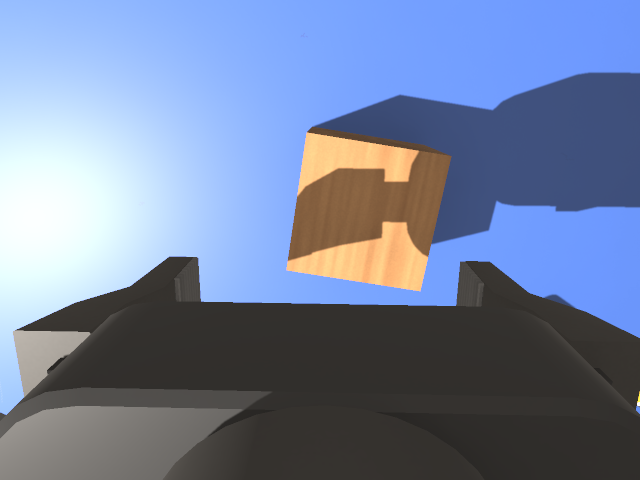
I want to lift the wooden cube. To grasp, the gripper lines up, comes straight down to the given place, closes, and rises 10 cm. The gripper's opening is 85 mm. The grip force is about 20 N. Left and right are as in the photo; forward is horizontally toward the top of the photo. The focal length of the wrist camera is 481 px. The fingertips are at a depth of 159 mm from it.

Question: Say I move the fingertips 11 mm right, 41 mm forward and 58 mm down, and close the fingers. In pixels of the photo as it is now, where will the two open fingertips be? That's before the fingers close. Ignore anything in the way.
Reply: (255, 144) and (456, 147)

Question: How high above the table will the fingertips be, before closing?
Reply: 22 mm

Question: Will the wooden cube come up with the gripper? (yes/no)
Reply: yes

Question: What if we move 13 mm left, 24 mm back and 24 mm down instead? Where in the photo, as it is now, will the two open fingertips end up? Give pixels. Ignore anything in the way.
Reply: (187, 319) and (403, 322)

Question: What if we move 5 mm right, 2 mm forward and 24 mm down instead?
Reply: (228, 254) and (454, 257)
